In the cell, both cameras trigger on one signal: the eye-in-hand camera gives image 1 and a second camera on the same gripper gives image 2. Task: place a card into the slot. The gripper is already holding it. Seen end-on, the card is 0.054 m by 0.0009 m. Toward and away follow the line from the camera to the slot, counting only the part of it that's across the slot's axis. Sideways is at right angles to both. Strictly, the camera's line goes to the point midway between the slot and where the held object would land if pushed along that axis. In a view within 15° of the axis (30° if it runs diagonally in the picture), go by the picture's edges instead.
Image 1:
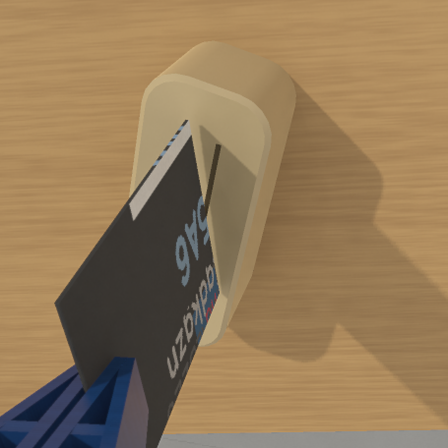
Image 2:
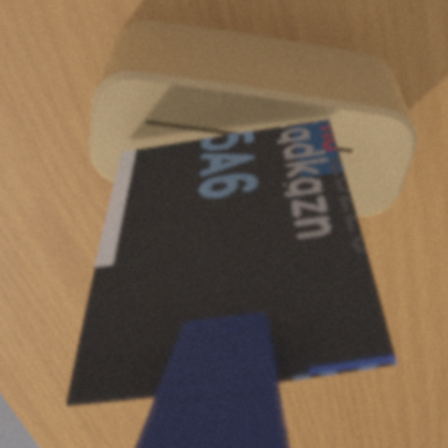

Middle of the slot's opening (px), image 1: (201, 229)
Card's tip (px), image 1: (204, 212)
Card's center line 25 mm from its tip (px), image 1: (180, 257)
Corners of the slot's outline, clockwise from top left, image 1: (215, 146), (220, 148), (189, 302), (184, 300)
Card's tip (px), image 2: (224, 136)
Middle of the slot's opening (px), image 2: (250, 136)
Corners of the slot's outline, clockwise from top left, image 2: (149, 119), (350, 148), (348, 153), (148, 124)
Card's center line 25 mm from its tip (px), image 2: (225, 187)
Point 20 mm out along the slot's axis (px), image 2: (251, 179)
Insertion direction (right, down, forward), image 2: [-0.01, -0.58, 0.81]
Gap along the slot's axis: 0.20 cm
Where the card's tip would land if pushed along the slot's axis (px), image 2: (224, 132)
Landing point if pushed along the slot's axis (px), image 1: (206, 209)
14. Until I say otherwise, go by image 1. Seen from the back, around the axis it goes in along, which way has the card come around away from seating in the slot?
Counterclockwise
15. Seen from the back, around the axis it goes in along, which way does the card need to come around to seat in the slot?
Clockwise
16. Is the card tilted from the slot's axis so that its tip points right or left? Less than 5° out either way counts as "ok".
ok
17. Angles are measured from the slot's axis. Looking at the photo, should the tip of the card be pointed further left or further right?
It should be pointed further right.
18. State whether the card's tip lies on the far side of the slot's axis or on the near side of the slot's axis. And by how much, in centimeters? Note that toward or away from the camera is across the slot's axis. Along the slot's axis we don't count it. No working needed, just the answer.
Near side, 0.65 cm
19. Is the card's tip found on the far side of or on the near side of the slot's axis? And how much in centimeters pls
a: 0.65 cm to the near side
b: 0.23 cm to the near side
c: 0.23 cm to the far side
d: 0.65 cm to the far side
a
